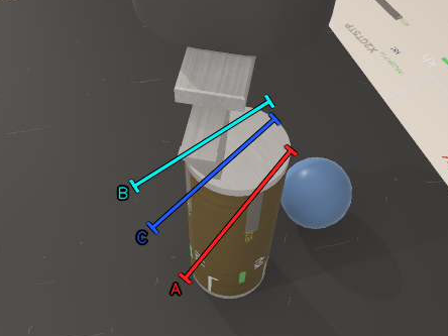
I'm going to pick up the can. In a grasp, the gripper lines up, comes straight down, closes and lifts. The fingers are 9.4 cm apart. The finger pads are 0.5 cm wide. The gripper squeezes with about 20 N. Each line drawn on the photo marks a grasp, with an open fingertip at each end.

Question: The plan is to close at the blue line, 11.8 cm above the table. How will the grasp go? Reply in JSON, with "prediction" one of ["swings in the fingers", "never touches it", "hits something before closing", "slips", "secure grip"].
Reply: {"prediction": "secure grip"}
